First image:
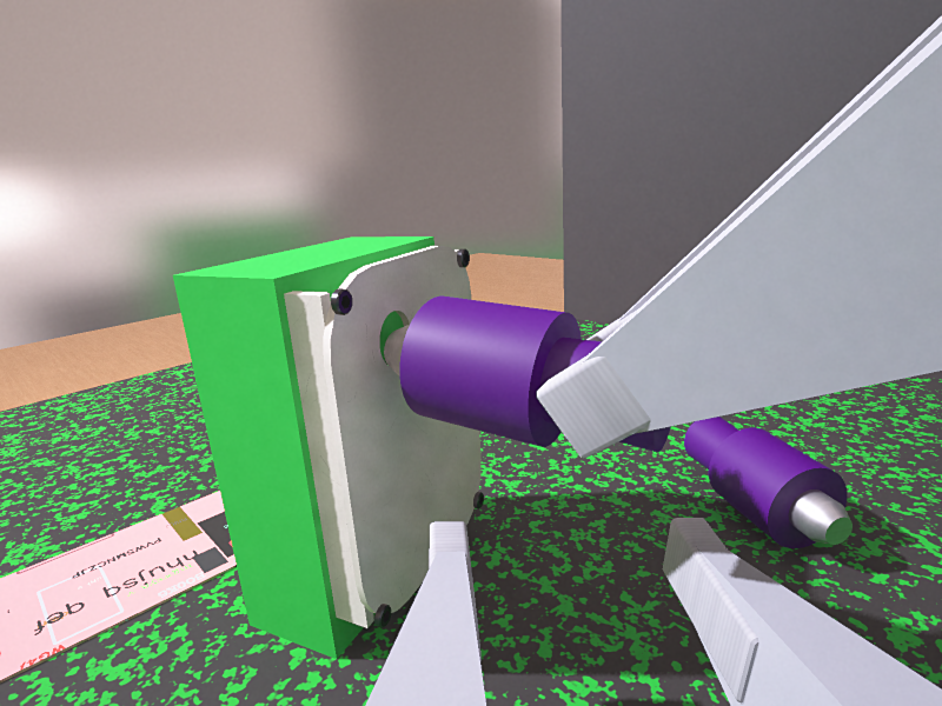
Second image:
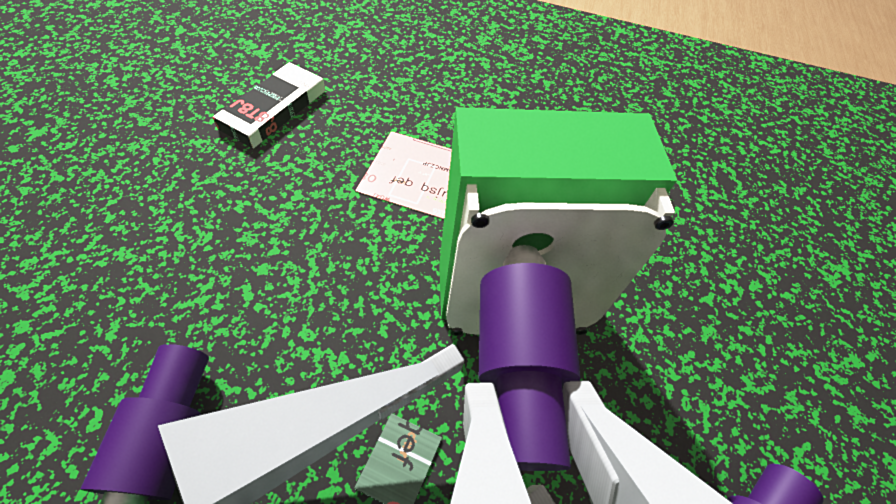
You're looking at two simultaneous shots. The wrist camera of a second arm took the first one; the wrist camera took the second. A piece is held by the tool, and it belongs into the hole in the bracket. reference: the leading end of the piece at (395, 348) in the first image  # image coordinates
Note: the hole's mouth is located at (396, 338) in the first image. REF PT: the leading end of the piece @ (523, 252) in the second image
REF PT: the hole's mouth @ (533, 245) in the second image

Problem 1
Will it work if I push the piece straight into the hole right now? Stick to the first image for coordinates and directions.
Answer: No. Swing the piece's rear end 5° toward the top of the picture and 4° to the far side, pivoting on its leading end. Move the piece 2 mm toward the top of the picture and 3 mm to the far side. Then slide it straight in.
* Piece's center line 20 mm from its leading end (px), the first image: (465, 362)
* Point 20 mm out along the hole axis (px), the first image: (466, 344)
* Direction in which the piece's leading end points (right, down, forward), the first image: [-0.86, -0.16, 0.49]
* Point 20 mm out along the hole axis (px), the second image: (542, 298)
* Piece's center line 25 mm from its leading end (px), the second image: (526, 322)
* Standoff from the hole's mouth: 2 mm
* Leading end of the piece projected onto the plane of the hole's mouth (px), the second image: (523, 247)
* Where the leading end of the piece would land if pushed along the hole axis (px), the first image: (389, 348)

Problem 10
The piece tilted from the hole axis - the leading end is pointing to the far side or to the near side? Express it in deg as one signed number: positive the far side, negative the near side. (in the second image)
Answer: -2

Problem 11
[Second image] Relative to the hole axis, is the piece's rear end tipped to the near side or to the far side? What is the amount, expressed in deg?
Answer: Far side, 2°
